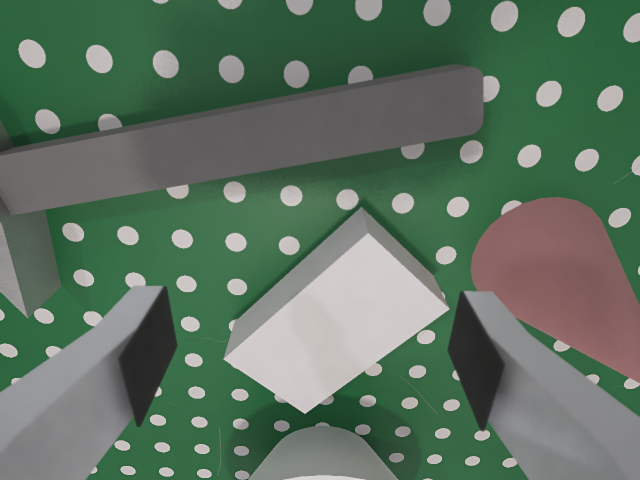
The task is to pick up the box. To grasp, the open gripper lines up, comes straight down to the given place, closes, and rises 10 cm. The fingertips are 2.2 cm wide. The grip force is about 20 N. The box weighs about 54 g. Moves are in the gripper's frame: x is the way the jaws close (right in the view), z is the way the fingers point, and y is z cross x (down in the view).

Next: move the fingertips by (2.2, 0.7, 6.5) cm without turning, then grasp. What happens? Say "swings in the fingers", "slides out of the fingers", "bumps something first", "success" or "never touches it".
never touches it
